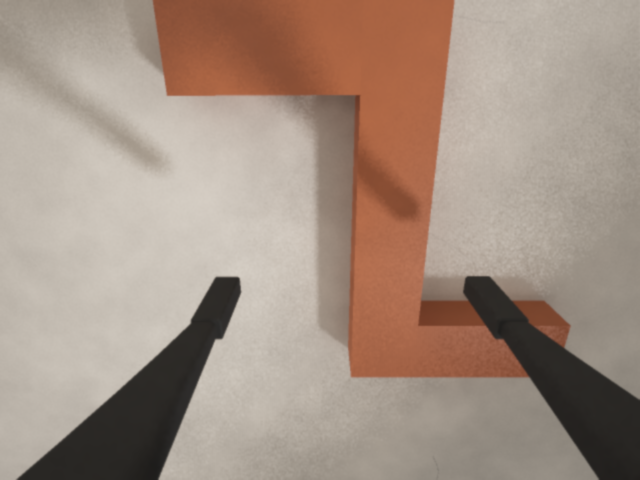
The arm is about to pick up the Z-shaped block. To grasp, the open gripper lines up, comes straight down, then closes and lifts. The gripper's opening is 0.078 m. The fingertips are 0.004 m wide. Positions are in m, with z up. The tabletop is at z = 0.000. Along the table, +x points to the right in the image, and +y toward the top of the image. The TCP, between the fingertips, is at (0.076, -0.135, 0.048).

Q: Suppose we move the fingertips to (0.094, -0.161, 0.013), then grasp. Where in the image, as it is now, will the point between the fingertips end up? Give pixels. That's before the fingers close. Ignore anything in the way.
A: (382, 297)

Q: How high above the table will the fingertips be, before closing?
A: 0.013 m

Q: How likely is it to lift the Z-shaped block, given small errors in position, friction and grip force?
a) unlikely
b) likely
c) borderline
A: b
